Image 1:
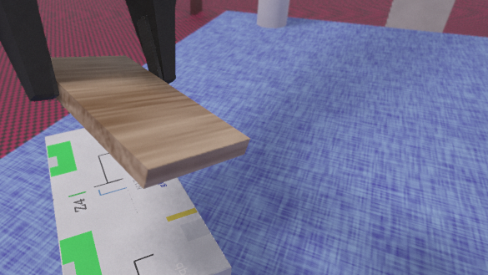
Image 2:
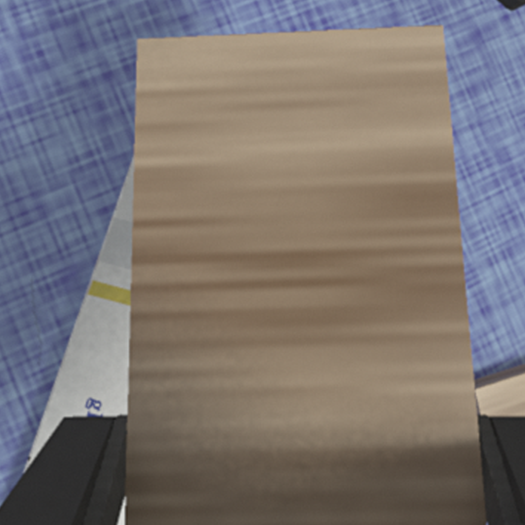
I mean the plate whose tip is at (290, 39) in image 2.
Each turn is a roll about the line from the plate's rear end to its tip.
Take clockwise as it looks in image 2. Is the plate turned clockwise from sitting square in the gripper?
no
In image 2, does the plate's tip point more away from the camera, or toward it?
away
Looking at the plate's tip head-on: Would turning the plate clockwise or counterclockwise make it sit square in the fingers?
counterclockwise
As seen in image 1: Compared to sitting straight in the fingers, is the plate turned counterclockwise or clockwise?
clockwise
